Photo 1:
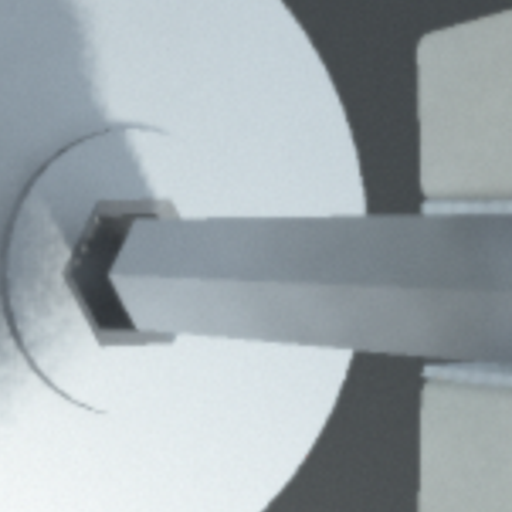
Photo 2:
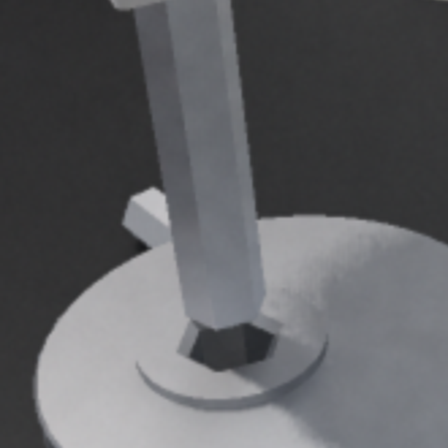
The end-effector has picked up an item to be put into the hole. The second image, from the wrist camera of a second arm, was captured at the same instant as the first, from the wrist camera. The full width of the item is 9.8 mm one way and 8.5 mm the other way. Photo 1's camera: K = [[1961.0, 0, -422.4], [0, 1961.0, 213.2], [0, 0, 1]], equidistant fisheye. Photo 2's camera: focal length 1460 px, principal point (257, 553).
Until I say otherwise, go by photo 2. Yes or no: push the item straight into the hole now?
Yes. It's lined up and straight, so push it straight in.
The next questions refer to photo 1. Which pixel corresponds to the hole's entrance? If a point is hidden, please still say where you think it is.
(136, 272)
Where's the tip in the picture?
(160, 273)
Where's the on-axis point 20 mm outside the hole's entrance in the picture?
(269, 272)
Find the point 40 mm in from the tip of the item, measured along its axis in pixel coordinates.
(479, 285)
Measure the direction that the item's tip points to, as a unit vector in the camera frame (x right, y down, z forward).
[-0.21, 0.01, 0.98]
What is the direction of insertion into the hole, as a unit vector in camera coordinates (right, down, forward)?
[-0.21, 0.03, 0.98]
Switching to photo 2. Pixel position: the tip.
(226, 309)
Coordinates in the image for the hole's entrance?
(230, 338)
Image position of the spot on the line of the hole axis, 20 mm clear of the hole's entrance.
(209, 187)
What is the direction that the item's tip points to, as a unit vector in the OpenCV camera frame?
[0.11, 0.72, 0.69]
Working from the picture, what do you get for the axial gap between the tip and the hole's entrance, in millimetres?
4.0 mm
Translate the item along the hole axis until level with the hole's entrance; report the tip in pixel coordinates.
(230, 337)
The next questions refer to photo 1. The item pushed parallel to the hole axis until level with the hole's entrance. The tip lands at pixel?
(135, 273)
